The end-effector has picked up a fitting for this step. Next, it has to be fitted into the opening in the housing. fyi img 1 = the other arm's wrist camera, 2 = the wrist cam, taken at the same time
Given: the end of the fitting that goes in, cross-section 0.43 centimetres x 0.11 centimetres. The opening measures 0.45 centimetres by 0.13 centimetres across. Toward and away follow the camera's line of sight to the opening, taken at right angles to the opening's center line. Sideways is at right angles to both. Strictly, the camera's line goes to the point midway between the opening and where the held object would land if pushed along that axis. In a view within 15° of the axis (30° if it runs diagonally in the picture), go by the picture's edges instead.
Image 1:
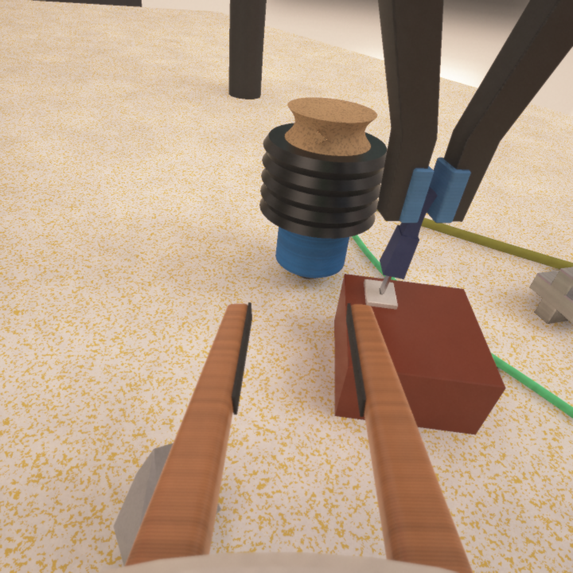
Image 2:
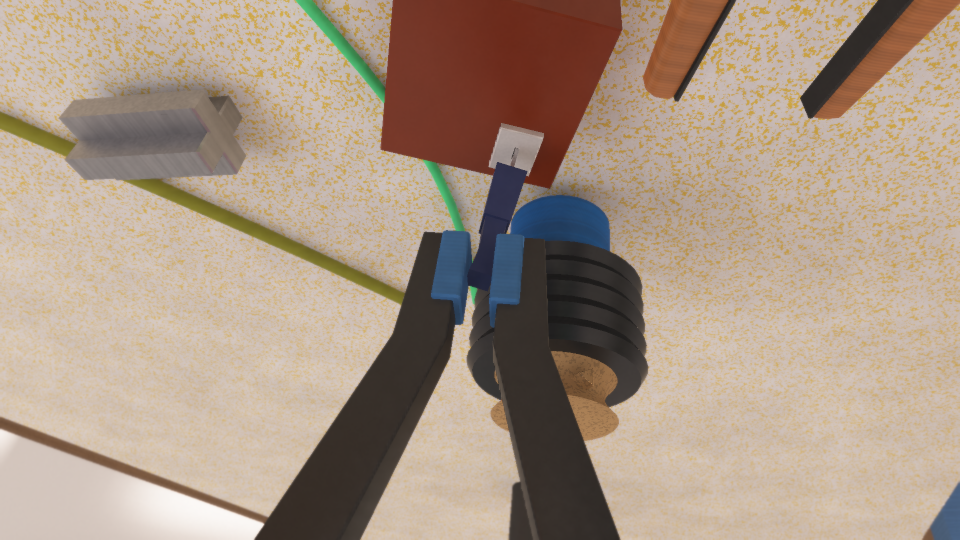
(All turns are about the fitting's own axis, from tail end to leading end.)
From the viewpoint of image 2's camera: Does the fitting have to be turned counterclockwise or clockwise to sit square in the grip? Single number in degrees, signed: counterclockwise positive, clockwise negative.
12.3
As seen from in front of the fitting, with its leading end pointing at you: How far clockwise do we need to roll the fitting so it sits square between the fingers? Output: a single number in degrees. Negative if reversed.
12.3
